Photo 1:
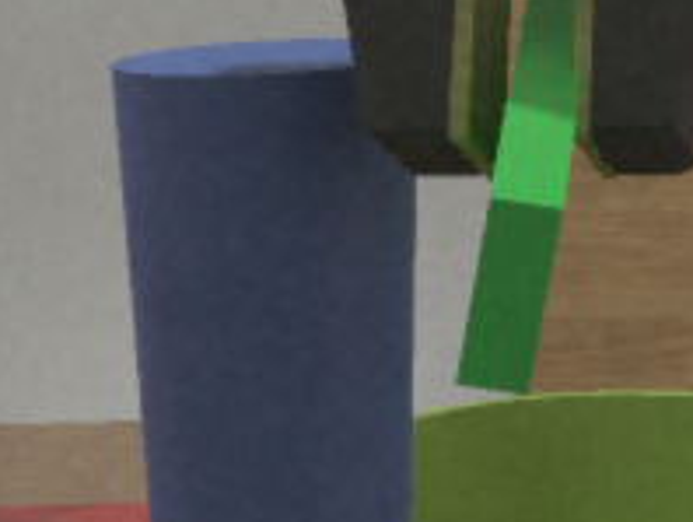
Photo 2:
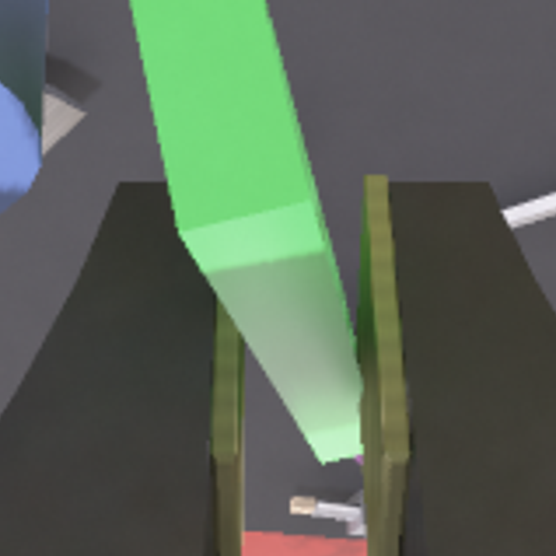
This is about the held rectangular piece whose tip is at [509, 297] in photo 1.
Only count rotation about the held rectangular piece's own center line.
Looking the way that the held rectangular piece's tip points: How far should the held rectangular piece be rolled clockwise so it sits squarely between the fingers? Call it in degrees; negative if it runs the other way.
+13
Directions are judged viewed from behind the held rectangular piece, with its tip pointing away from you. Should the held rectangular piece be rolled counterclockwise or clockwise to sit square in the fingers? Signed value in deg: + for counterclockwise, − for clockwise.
-13
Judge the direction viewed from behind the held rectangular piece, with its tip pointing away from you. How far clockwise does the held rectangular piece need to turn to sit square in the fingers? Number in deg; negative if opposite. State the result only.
+13
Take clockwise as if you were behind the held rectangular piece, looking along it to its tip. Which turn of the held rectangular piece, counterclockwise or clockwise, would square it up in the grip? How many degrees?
clockwise, 13°
